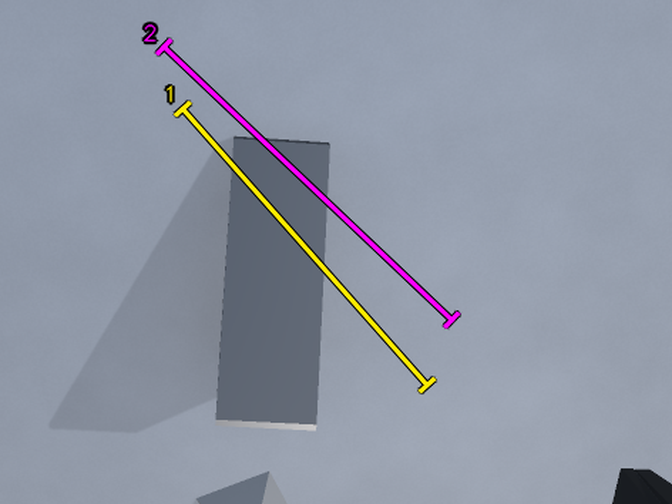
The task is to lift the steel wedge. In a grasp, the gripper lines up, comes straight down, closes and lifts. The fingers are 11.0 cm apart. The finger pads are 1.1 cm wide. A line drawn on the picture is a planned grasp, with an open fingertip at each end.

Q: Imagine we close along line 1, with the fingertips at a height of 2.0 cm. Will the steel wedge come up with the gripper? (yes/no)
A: no
